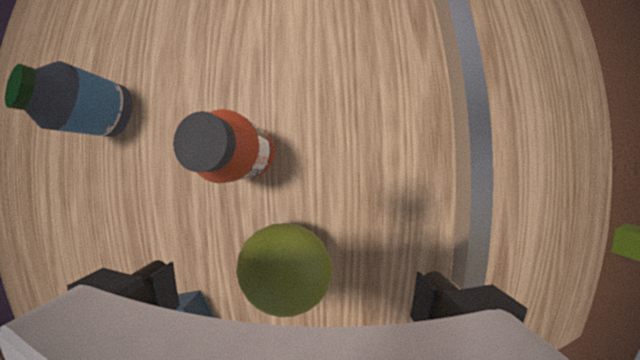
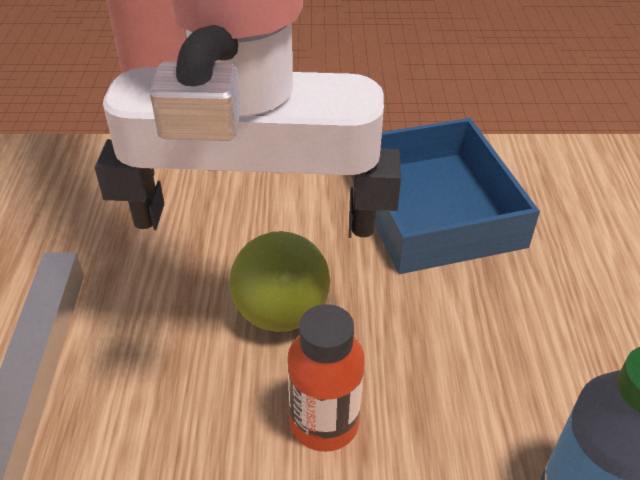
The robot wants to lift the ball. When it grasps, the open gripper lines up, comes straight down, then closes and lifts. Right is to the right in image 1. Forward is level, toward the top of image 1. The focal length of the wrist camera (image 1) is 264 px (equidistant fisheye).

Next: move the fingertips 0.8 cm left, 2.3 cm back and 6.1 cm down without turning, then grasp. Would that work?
Yes

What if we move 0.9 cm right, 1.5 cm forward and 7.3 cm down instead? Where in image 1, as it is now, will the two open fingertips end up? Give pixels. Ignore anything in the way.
(236, 222) and (390, 226)

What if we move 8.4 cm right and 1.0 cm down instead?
(359, 283) and (531, 264)

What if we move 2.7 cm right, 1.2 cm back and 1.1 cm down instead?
(240, 302) and (451, 299)

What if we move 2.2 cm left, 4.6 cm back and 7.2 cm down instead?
(204, 297) and (344, 307)

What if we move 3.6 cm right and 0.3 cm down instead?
(252, 289) and (477, 282)

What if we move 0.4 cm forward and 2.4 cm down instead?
(196, 259) and (398, 267)

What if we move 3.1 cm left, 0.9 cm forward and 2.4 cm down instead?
(150, 245) and (340, 260)

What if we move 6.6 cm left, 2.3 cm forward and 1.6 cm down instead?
(98, 221) and (266, 239)
